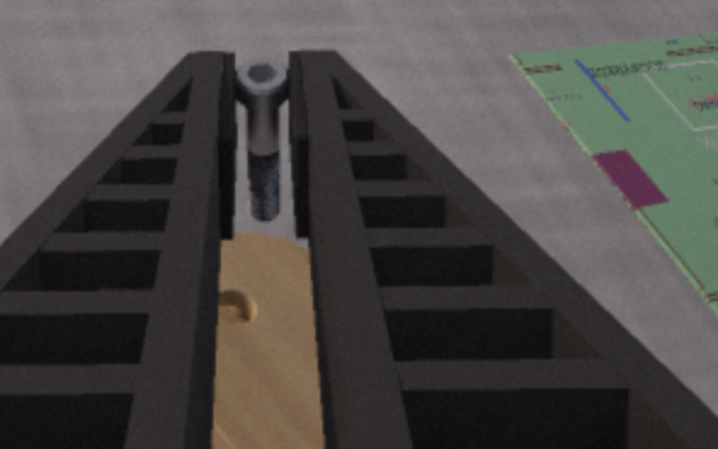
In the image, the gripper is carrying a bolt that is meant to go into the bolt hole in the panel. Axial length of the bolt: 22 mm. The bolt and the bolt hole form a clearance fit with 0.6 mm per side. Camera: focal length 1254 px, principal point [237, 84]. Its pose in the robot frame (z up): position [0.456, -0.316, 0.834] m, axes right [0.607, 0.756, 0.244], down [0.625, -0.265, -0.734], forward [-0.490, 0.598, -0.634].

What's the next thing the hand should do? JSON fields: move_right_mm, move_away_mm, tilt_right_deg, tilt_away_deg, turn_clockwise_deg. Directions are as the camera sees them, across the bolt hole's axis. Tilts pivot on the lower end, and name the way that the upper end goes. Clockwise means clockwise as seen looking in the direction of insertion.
{"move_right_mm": 1.0, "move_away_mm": -3.1, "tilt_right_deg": 15, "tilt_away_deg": 5, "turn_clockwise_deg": 0}
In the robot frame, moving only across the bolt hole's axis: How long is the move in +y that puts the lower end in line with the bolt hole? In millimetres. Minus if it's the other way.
-2
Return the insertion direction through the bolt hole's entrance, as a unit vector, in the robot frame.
[0.00, 0.00, -1.00]
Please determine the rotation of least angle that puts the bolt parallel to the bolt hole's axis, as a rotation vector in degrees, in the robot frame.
[-13, 9, 0]
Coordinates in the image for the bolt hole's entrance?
[235, 306]
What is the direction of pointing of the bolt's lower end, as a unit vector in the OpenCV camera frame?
[0.02, 0.75, 0.66]
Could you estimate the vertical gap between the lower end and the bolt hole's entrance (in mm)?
15
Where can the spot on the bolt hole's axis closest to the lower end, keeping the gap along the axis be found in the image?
[265, 231]
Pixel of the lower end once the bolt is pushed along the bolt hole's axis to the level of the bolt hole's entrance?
[235, 287]
